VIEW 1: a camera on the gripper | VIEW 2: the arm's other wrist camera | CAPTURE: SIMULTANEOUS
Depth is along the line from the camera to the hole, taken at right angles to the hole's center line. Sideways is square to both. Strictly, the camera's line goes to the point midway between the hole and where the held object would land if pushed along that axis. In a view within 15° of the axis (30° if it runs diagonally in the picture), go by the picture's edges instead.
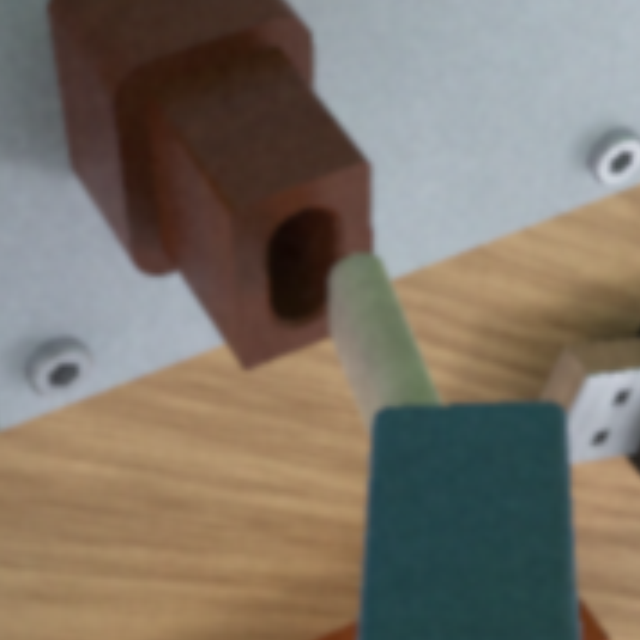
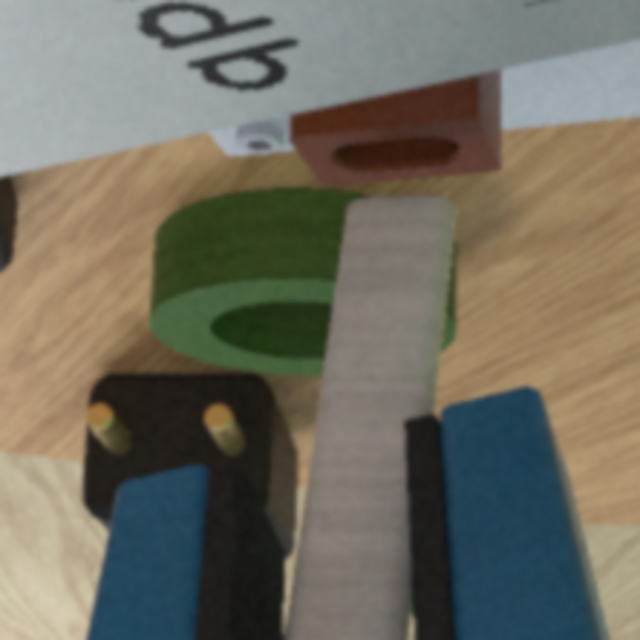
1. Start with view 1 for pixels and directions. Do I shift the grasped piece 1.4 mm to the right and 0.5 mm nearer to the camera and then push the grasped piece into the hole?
Not yet. That move goes the wrong way. Swing the grasped piece's back end 11 deg to the right, pivoting on its tip. Shift the grasped piece 1.4 mm to the left and 0.5 mm nearer to the camera. Then guide it straight in.
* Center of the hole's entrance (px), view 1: (305, 268)
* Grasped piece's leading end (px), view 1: (354, 294)
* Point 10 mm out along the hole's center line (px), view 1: (388, 384)
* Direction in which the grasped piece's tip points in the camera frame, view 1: [-0.33, -0.76, 0.56]
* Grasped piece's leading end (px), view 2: (402, 204)
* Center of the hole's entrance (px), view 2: (396, 154)
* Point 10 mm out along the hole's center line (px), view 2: (394, 289)
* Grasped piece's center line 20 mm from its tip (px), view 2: (368, 464)
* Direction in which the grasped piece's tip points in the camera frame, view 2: [0.12, -0.87, 0.47]
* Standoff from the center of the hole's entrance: 3.1 mm
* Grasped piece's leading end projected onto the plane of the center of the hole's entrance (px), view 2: (403, 163)
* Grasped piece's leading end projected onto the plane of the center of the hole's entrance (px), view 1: (328, 259)
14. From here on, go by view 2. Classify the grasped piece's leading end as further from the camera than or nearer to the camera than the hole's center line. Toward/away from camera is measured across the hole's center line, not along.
Further
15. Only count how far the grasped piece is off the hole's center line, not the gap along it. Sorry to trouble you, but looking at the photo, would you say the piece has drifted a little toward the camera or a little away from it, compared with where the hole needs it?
away
